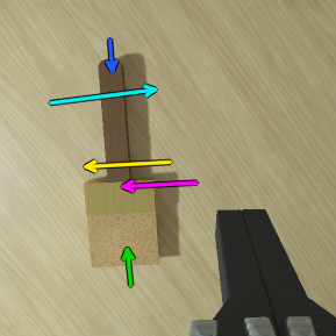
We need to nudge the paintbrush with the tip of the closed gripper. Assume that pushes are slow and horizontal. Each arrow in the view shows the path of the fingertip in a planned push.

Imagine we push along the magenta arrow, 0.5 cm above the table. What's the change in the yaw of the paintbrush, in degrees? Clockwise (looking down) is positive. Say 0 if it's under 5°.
0
